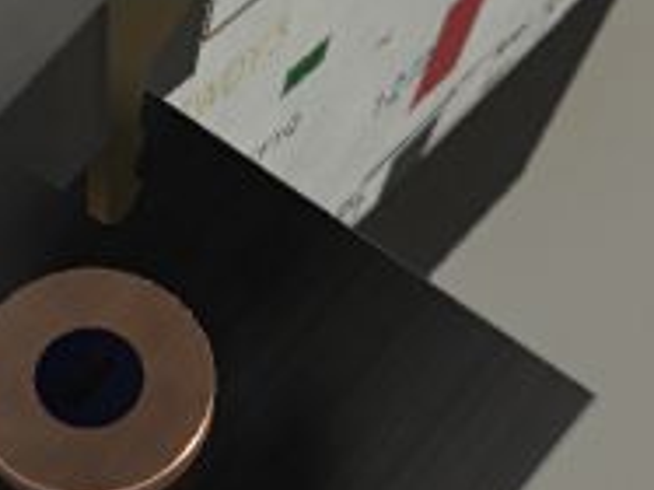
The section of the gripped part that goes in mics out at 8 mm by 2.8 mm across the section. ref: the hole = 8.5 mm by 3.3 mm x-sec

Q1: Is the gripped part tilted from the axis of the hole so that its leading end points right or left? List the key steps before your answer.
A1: Leading end at (116, 210)
30 mm back along its center line: (119, 53)
If it were straight, that would be at (107, 62)
The difference has a component of 11.9 px right
At about 9.57 px/mm, that's 11.9 / 9.57 = 1.2 mm
Its back end leans asin(1.2 / 30) = 2° that way, so its leading end points left
Answer: left
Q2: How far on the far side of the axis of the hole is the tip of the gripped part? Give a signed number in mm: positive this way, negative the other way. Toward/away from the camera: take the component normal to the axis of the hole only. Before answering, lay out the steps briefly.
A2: Leading end at (116, 210), hole at (89, 377)
Gap along the axis ≈ 9.4 mm
Pushed straight in, it lands at (118, 246)
Its miss has a component of 127.8 px to the far side
Scale that way ≈ 6.98 px/mm
Offset = 127.8 / 6.98 = 18.3 mm
Answer: +18.3
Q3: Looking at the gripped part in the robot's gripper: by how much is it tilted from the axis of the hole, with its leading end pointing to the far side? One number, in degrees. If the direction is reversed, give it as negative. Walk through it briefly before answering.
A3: If it were straight, the gripped part would be seen about 31° from end-on
It's seen about 33° from end-on
Its back end leans 33 - 31 = 2° to the far side, so its leading end points to the near side
Answer: -2
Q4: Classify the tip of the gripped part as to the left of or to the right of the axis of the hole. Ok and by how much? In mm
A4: right, 5.1 mm
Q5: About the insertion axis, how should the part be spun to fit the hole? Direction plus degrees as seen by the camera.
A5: CW 5°
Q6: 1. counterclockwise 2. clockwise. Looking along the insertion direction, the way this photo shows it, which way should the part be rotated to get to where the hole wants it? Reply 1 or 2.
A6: 2
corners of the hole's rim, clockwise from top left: (101, 346), (121, 361), (76, 409), (56, 393)
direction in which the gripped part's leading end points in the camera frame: [0.00, 0.44, 0.90]
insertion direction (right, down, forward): [0.04, 0.41, 0.91]
